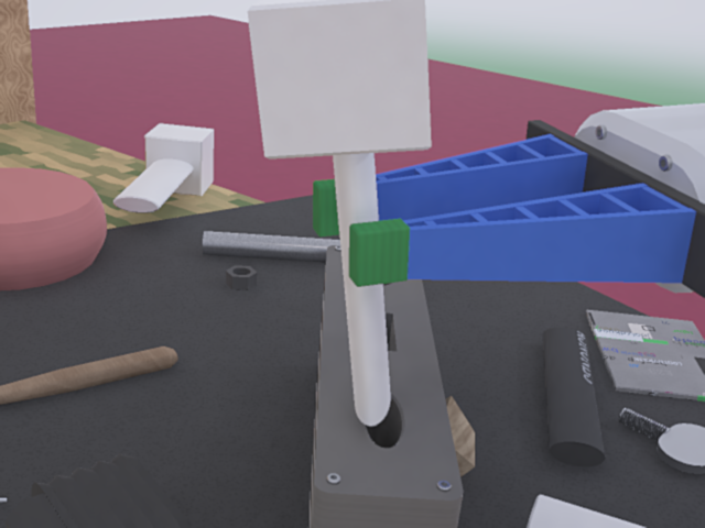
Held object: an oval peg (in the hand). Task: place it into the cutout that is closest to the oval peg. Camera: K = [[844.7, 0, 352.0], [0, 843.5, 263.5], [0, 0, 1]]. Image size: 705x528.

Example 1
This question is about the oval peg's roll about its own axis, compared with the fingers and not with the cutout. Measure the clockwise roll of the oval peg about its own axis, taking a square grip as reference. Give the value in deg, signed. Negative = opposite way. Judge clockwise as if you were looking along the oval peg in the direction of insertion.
21
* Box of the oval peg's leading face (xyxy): [357, 377, 387, 425]
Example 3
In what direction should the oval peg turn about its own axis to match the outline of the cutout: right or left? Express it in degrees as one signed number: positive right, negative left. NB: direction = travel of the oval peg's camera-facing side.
3
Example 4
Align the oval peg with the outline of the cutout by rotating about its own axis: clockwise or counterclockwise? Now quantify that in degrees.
Counterclockwise, 3°
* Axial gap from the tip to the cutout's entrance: 4.5 mm
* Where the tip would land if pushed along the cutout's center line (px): [371, 412]
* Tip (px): [372, 400]
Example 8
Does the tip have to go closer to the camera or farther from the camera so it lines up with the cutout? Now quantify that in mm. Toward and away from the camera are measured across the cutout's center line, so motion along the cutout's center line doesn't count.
Closer, 2.1 mm
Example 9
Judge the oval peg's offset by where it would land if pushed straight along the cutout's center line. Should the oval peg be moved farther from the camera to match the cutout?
No
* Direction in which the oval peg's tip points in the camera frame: [0.08, 0.92, 0.39]
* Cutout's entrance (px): [383, 417]
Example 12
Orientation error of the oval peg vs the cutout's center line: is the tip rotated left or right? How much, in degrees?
Right, 9°
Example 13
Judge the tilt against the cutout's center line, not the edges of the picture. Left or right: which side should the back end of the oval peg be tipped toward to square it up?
Right
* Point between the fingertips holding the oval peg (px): [333, 230]
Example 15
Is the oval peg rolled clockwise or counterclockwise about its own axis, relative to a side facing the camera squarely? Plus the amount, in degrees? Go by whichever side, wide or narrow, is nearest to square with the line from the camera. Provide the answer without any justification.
Clockwise, 4°
